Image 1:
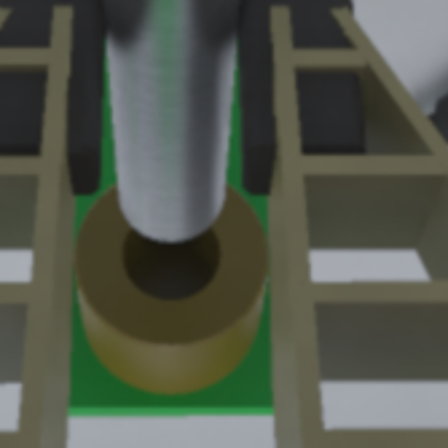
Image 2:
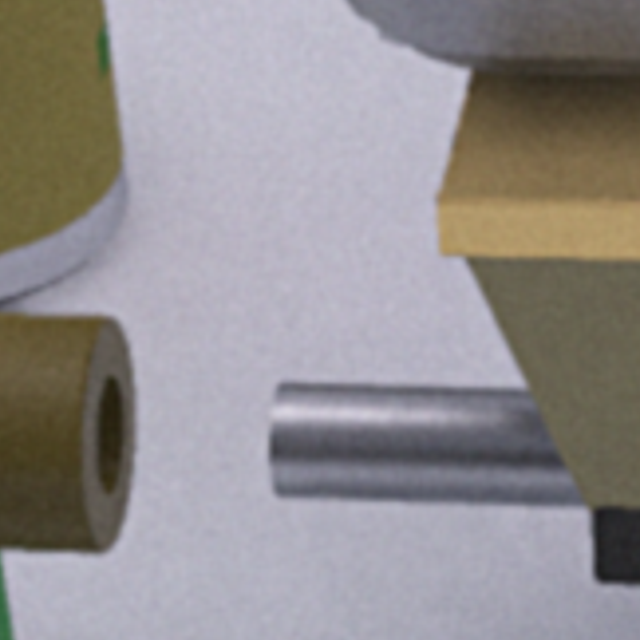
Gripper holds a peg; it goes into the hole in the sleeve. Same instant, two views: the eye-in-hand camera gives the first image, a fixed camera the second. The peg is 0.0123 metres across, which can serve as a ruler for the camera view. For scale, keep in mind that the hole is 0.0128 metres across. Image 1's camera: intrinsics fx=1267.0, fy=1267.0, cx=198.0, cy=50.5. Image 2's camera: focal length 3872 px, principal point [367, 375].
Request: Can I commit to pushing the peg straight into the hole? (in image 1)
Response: Yes. It's lined up and straight, so push it straight in.
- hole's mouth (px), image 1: [171, 253]
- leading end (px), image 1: [171, 192]
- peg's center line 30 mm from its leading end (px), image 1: [171, 58]
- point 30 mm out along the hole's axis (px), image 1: [171, 145]
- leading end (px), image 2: [280, 440]
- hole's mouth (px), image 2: [110, 434]
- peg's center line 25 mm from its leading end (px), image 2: [517, 447]
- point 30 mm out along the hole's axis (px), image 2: [391, 443]
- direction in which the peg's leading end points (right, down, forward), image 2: [-0.99, -0.03, 0.17]
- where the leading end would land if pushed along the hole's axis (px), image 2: [110, 434]
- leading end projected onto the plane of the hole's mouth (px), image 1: [171, 253]
